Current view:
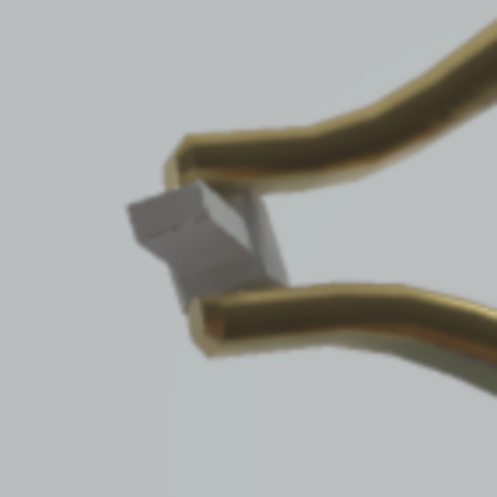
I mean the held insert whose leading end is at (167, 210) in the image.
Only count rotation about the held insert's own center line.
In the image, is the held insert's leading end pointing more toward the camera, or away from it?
Toward

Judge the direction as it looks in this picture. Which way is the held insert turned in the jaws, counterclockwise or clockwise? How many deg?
Counterclockwise, 7 deg

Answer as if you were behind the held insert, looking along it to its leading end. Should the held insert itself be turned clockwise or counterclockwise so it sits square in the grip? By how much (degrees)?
Counterclockwise, 7 deg

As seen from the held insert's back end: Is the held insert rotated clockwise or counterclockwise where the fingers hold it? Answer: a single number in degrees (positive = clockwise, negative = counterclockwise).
7
